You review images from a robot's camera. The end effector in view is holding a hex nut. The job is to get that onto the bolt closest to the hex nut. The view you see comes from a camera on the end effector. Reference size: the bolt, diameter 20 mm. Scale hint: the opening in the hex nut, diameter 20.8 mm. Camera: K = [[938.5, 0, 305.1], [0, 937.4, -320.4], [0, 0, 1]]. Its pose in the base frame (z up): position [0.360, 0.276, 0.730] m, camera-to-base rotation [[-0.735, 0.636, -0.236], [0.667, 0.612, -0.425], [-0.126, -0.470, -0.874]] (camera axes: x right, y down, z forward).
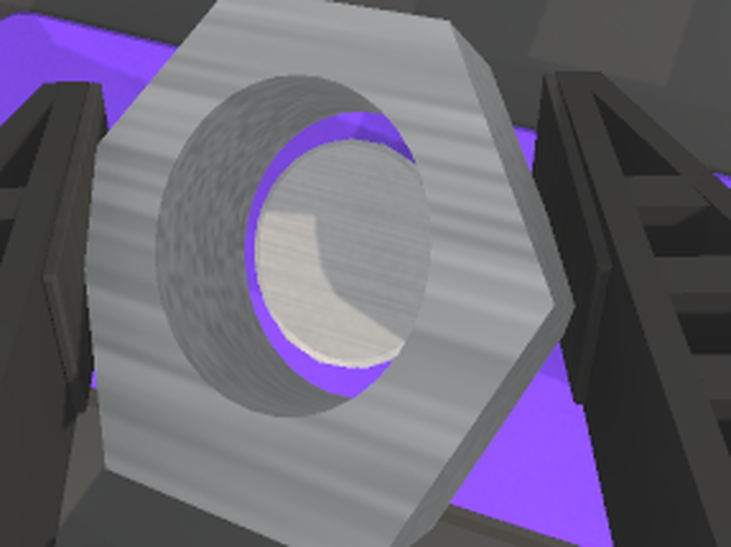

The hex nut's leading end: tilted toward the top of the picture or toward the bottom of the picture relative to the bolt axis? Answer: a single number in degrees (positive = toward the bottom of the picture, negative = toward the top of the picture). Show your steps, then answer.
Leading end at [357, 244]
10 mm back along its center line: [319, 237]
If it were straight, that would be at [349, 239]
The difference has a component of 2.7 px toward the top of the picture
At about 15.23 px/mm, that's 2.7 / 15.23 = 0.2 mm
Its tail end leans asin(0.2 / 10) = 1° that way, so its leading end points toward the bottom of the picture
Answer: +1
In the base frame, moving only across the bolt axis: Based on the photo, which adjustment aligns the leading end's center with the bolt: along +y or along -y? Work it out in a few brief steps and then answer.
Move right ≈ -1.6 mm, along [-0.75, 0.67, -0.02]
Move toward the bottom of the picture ≈ -0.3 mm, along [0.66, 0.74, 0.08]
y: -1.6 × 0.67 + -0.3 × 0.74 = -1.3 mm
Answer: -y
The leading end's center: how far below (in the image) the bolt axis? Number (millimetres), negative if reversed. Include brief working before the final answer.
Leading end at [357, 244], bolt at [350, 247]
Gap along the axis ≈ 14.7 mm
Pushed straight on, it lands at [366, 250]
Its miss has a component of 3.4 px toward the bottom of the picture
Scale that way ≈ 11.9 px/mm
Offset = 3.4 / 11.9 = 0.3 mm
Answer: +0.3
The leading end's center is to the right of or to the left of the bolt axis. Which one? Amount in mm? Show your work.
Leading end at [357, 244], bolt at [350, 247]
Gap along the axis ≈ 14.7 mm
Pushed straight on, it lands at [366, 250]
Its miss has a component of 16.5 px right
Scale that way ≈ 10.18 px/mm
Offset = 16.5 / 10.18 = 1.6 mm
Answer: Right, 1.6 mm
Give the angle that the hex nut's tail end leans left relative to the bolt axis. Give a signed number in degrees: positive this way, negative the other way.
+14
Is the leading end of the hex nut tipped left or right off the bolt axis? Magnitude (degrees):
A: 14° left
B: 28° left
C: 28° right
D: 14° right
D
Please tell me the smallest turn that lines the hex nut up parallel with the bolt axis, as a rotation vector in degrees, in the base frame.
[-10, -9, -1]
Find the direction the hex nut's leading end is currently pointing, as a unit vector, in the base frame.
[-0.10, 0.21, -0.97]
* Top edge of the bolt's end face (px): [348, 145]
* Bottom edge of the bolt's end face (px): [352, 360]
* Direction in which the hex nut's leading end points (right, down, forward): [0.34, 0.53, 0.78]
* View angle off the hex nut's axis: 17°
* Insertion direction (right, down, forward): [0.11, 0.54, 0.83]
